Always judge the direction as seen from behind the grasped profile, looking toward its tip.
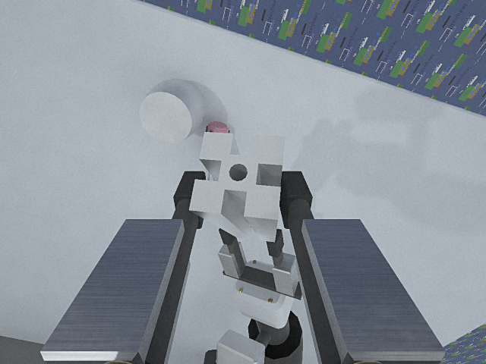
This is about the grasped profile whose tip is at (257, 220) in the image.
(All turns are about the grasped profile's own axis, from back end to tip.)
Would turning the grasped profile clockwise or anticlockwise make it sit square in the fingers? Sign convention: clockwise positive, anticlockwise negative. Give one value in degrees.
-7
